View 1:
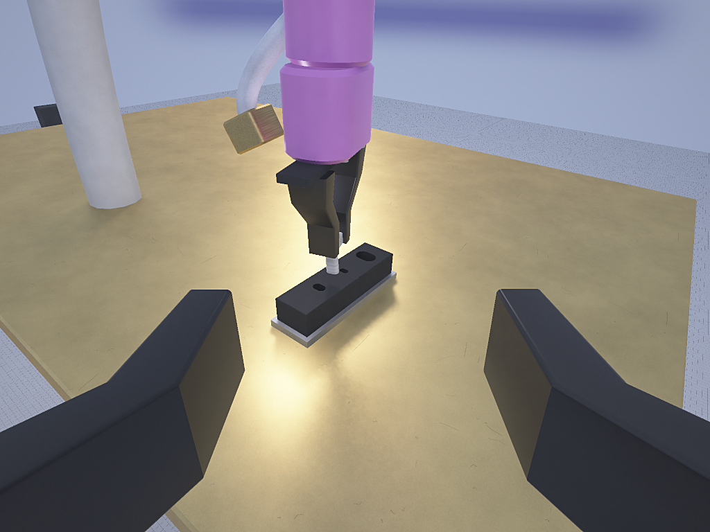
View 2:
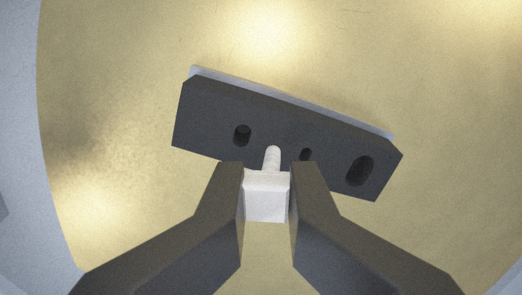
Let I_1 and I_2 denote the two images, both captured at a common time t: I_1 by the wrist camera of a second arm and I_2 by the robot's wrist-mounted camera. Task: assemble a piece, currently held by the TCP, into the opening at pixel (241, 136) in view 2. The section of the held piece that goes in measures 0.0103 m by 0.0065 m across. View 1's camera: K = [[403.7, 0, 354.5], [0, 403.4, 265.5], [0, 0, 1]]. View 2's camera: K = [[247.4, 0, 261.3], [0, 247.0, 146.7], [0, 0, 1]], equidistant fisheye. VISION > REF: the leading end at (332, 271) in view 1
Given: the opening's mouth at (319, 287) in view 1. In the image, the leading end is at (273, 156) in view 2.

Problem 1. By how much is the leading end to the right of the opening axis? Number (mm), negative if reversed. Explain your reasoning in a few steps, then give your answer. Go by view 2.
Leading end at (273, 156), opening at (241, 136)
Gap along the axis ≈ 8.1 mm
Pushed straight in, it lands at (272, 147)
Its miss has a component of 31.7 px to the right
Scale that way ≈ 2.18 px/mm
Offset = 31.7 / 2.18 = 14.5 mm
Answer: 14.5
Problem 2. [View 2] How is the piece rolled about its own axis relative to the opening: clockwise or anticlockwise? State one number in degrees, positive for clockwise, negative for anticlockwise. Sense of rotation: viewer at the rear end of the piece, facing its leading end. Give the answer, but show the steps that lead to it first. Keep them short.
Across its leading end, its midline runs from (265, 155) to (280, 156)
Matched to the opening, that would run from (266, 153) to (280, 158)
So it's rolled about 19° anticlockwise
Answer: -19
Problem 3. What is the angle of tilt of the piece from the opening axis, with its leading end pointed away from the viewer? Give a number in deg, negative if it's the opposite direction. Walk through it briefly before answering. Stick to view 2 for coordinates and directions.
If it were straight, the piece would be seen about 29° from end-on
It's seen about 27° from end-on
Its rear end leans 29 - 27 = 2° toward the viewer, so its leading end points away from the viewer
Answer: 2
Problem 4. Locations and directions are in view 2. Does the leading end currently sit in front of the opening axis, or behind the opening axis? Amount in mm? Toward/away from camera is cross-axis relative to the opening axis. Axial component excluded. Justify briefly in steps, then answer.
View 2: leading end at (273, 156), opening at (241, 136)
View 1: leading end at (332, 271), opening at (319, 287)
Let g be the gap along the axis, d the offset away from view 2's camera, and s the offset to the right in view 2
s ≈ 14.6 mm
In view 2 it looks 5.6 mm out along the axis: 0.42 g + 0.9 d - 0.14 s = 5.6
In view 1 it looks 12.6 mm out along the axis: 0.81 g - 0.29 d + 0.51 s = 12.6
Solving: g = 8.1 mm, d = 4.7 mm
Answer: 4.7 mm behind
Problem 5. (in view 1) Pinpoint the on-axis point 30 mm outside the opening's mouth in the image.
(318, 255)
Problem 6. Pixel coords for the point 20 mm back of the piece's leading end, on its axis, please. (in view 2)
(269, 181)
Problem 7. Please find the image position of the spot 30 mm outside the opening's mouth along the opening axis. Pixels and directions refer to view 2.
(234, 171)
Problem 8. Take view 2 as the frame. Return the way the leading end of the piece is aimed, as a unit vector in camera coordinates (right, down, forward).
[0.11, -0.42, 0.90]
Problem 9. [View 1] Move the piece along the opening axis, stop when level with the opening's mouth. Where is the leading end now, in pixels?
(332, 279)
